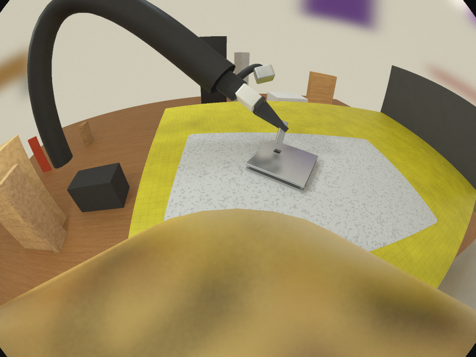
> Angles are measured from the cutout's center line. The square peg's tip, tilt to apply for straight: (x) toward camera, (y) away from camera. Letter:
y

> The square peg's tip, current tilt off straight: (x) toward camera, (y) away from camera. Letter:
x

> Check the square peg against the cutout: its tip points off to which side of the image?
Left

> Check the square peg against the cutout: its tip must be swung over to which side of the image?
Right

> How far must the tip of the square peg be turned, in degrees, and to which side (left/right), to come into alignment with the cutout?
8.2 degrees, right
